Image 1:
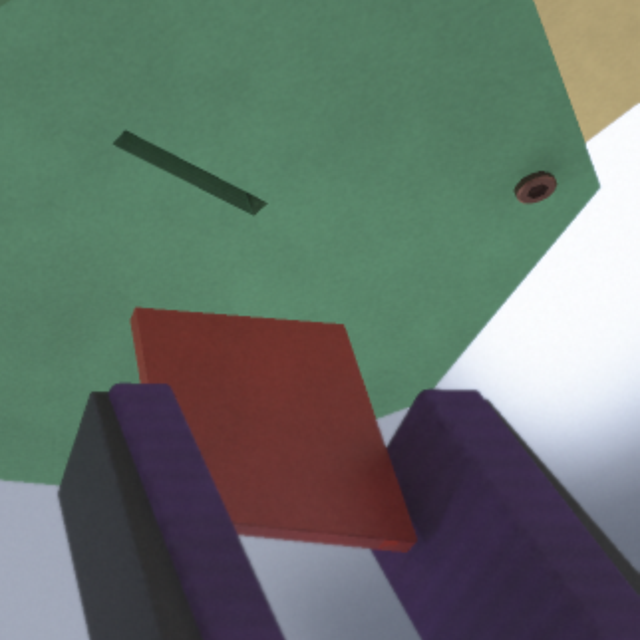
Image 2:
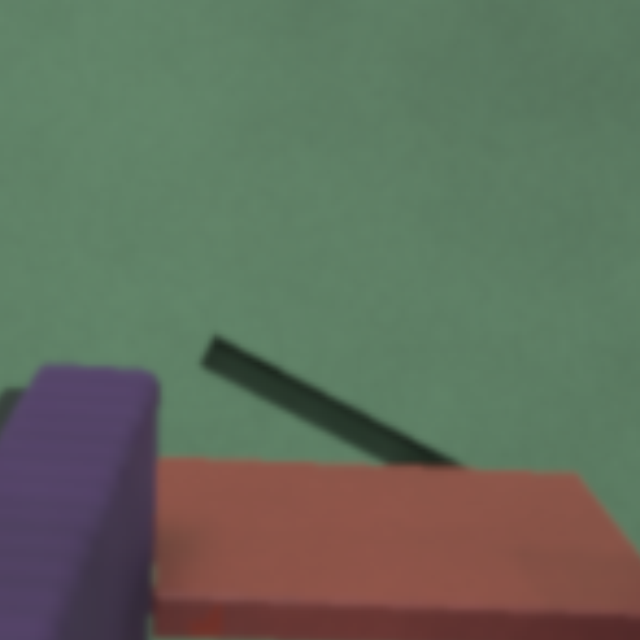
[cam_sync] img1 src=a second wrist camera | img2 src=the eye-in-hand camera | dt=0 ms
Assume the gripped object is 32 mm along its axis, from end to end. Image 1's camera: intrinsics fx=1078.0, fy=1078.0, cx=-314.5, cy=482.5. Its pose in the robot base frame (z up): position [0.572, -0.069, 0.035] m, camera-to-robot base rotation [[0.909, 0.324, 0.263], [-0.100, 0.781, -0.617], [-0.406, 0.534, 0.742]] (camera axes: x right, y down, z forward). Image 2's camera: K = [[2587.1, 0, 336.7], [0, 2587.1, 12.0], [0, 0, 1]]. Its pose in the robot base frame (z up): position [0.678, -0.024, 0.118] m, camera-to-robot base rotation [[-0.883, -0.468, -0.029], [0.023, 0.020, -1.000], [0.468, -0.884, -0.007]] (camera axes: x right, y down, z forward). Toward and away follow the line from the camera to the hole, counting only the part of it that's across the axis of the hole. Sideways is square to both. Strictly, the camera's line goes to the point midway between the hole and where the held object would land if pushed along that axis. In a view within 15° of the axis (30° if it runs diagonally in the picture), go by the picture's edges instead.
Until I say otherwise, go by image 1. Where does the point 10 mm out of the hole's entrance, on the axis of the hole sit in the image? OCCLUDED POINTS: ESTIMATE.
[206, 221]
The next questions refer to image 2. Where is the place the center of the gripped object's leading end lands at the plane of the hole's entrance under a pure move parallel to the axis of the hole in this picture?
[353, 403]
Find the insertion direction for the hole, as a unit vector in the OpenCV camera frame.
[-0.02, -0.02, 1.00]
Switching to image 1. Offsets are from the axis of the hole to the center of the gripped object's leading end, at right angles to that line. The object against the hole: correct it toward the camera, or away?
toward the camera
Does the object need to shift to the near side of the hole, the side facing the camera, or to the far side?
near
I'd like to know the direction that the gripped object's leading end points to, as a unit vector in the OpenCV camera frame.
[0.14, -0.78, 0.61]
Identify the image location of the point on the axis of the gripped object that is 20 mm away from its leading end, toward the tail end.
[266, 446]
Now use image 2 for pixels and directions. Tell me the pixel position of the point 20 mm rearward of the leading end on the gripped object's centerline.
[397, 563]
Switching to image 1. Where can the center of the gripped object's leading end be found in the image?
[235, 320]
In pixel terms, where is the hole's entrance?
[191, 174]
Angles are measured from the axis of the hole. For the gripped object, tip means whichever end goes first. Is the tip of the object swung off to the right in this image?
Yes.
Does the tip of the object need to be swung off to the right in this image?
No.
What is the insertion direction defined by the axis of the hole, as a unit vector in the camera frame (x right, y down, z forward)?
[0.10, -0.78, 0.62]
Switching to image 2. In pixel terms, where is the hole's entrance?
[365, 433]
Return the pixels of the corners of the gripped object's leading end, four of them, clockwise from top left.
[158, 455], [575, 472], [573, 508], [156, 492]
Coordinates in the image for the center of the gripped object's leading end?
[367, 482]
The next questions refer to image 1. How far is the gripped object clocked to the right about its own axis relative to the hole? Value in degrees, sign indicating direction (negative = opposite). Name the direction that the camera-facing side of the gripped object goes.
-24.9
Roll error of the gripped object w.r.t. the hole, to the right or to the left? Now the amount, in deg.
24.9 degrees left
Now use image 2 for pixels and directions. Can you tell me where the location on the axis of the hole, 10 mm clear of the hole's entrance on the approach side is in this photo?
[371, 462]
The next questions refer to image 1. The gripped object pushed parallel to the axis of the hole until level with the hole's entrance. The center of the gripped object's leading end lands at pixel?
[193, 186]
